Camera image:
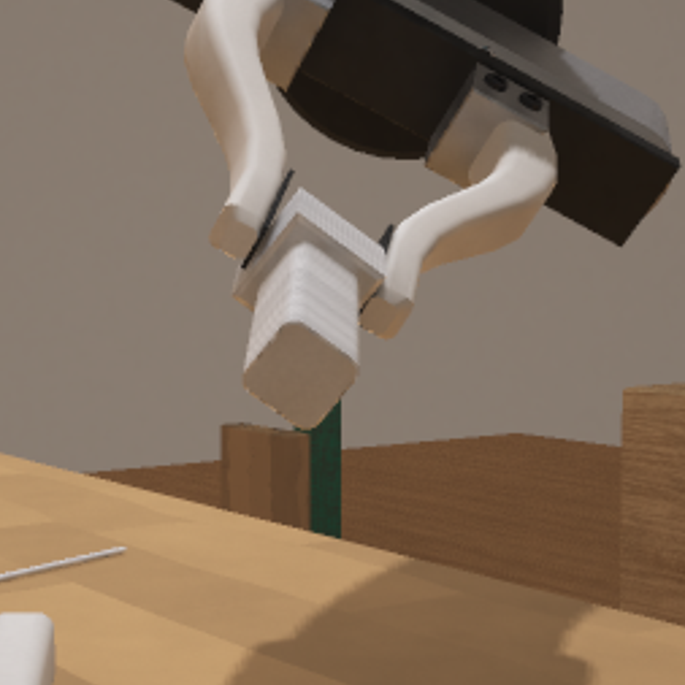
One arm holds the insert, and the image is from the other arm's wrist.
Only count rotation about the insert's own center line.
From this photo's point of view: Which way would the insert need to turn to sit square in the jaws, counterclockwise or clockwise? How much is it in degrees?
9 deg counterclockwise
